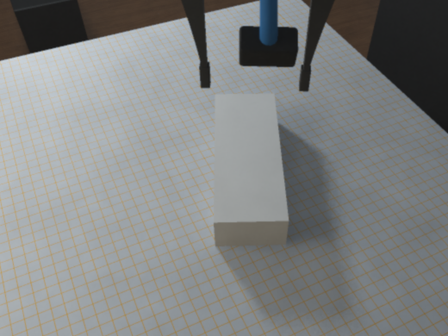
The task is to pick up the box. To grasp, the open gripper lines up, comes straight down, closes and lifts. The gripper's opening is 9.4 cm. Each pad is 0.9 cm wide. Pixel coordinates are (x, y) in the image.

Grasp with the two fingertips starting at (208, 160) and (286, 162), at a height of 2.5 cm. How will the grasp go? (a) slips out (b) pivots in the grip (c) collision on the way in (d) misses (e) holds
e
